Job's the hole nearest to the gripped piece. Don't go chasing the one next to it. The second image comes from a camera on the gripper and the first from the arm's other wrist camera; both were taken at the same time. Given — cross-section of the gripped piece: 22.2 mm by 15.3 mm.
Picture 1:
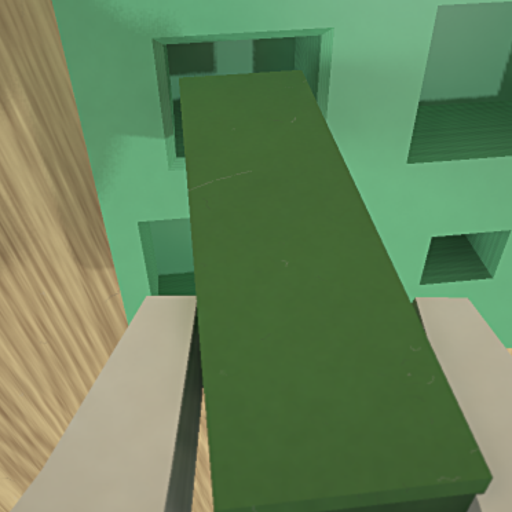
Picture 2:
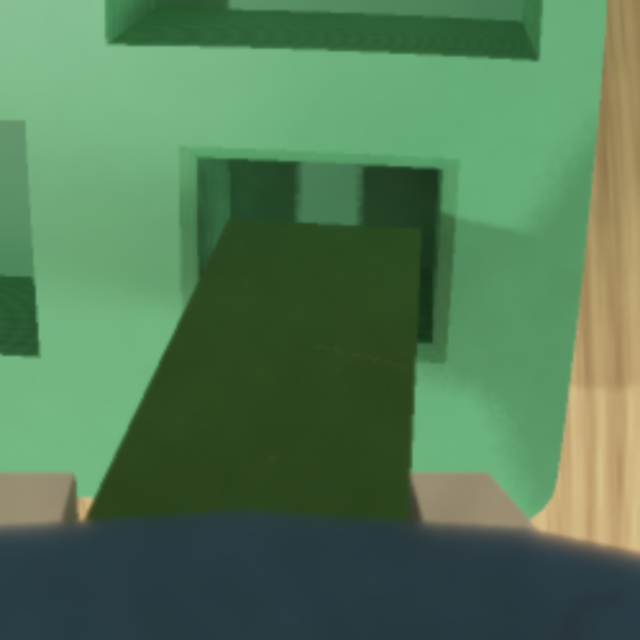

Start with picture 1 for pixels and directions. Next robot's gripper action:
It's lined up and straight, so push it straight in.
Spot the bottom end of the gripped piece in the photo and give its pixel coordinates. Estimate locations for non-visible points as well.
[241, 113]
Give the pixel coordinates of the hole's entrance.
[245, 104]
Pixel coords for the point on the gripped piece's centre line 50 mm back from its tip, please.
[283, 285]
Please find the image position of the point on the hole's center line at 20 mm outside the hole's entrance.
[258, 153]
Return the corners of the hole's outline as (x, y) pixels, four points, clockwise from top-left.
[163, 48], [323, 38], [315, 152], [176, 162]
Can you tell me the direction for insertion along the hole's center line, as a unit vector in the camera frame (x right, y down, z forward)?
[-0.12, -0.71, 0.70]
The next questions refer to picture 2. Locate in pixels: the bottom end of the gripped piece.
[323, 283]
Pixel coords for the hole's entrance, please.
[315, 256]
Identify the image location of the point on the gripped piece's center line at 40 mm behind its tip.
[284, 450]
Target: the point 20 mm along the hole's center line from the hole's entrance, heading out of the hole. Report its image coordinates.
[298, 321]
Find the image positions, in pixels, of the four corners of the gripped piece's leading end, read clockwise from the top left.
[235, 223], [414, 232], [408, 342], [235, 332]
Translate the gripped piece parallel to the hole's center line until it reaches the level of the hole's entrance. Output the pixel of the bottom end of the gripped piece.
[327, 265]
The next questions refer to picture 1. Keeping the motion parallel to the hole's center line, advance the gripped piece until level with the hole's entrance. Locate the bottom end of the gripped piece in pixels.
[237, 99]
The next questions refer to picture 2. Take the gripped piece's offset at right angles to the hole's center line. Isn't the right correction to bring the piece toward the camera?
Yes
